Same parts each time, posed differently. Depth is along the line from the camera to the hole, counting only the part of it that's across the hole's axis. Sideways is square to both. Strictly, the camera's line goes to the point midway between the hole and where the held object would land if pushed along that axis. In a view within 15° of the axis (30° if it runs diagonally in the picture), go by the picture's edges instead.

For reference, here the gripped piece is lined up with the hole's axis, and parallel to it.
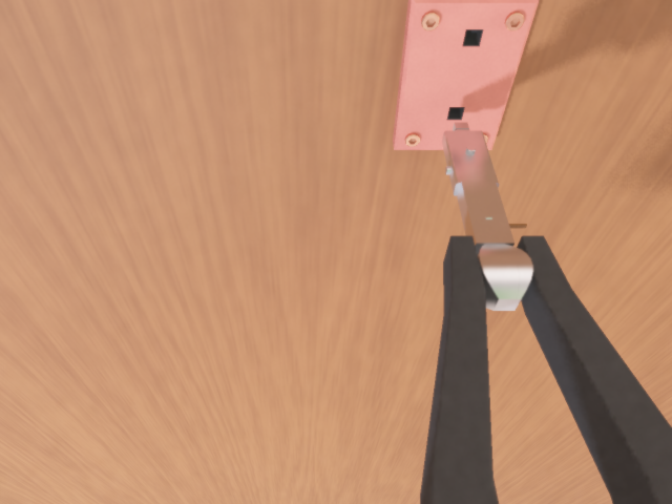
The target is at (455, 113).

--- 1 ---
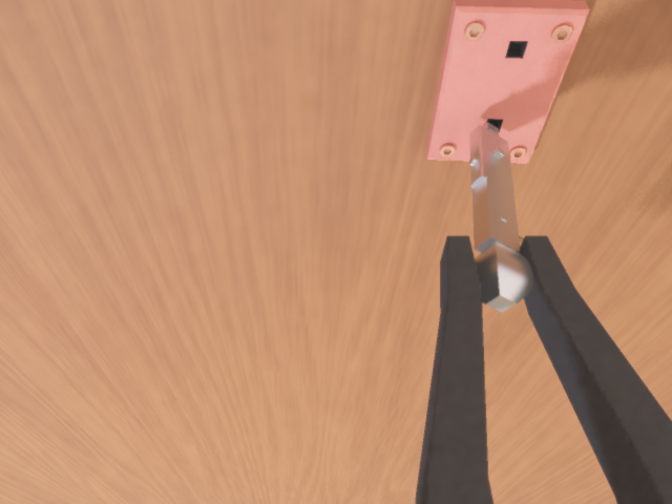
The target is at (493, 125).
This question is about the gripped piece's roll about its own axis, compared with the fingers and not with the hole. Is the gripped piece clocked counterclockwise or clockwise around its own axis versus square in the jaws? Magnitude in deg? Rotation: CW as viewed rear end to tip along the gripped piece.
clockwise, 28°

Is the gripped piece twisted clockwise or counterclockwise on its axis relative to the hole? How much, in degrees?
clockwise, 28°

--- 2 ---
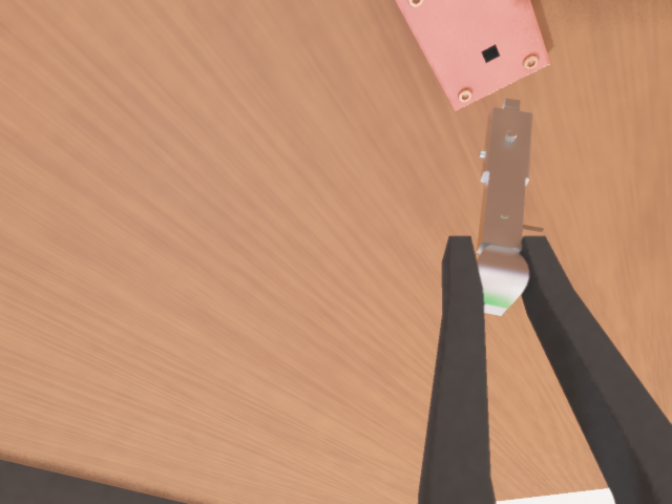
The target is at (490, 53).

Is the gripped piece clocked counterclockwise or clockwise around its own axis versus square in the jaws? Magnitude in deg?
counterclockwise, 1°

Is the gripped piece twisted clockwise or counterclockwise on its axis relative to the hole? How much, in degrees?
clockwise, 33°

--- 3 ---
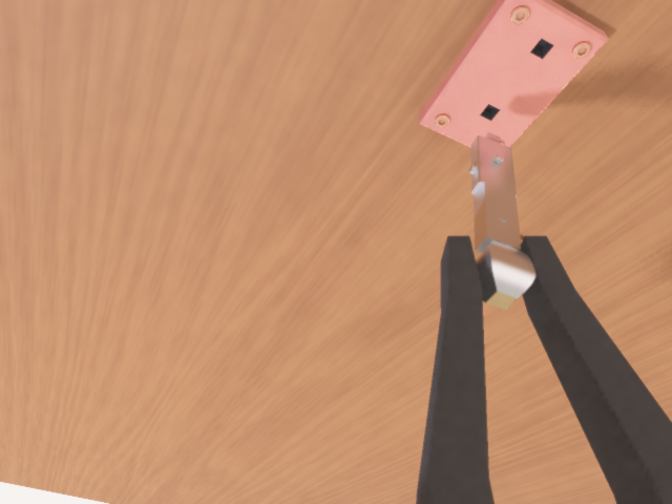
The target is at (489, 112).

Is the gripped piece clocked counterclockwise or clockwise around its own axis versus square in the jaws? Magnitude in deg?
clockwise, 18°

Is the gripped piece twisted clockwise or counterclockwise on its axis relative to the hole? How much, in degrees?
counterclockwise, 7°

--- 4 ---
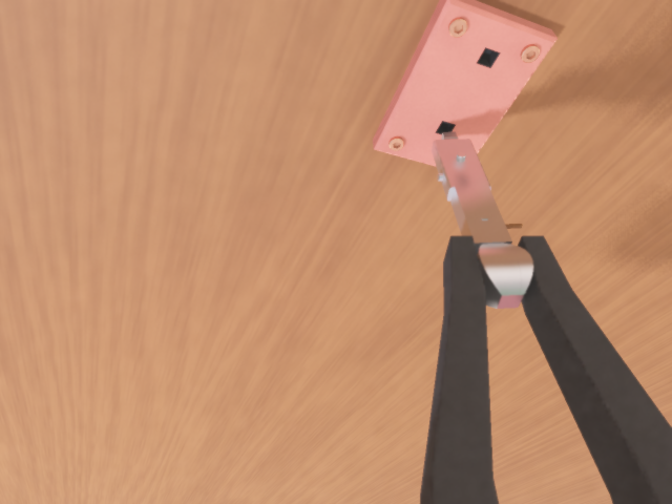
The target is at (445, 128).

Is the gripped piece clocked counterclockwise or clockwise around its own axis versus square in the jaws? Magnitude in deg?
0°

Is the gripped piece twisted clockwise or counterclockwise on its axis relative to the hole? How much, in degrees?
counterclockwise, 19°

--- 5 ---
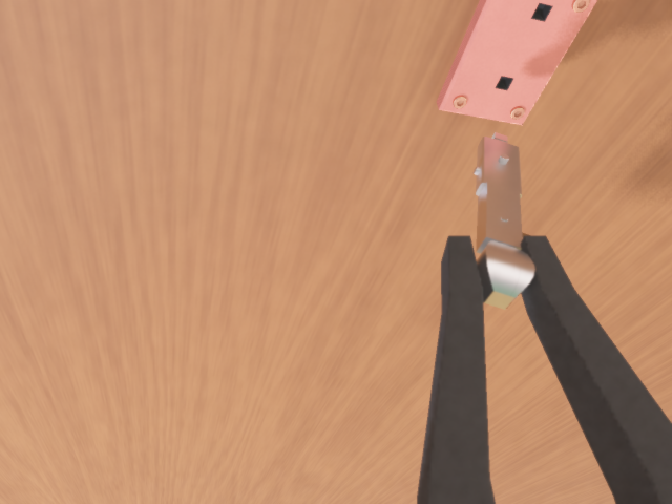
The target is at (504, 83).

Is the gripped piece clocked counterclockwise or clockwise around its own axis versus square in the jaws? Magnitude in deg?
clockwise, 12°

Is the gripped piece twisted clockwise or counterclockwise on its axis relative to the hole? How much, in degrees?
counterclockwise, 1°
